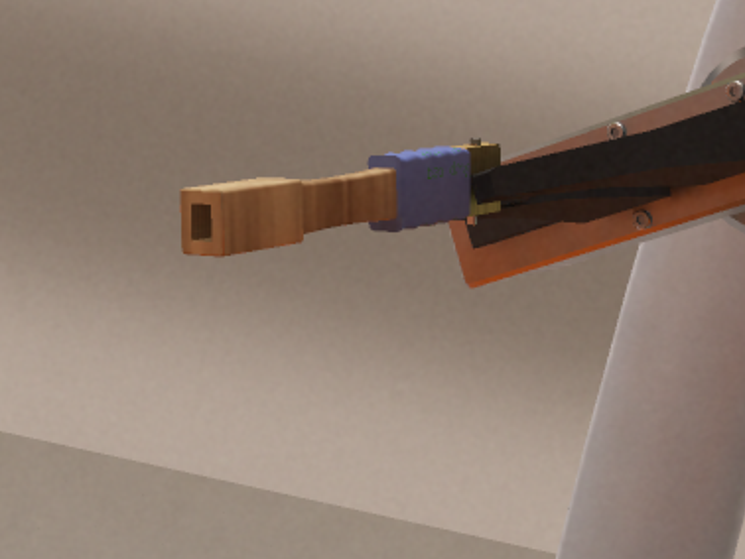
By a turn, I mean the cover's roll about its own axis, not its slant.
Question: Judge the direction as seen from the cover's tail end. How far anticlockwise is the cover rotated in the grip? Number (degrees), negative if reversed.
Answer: 18
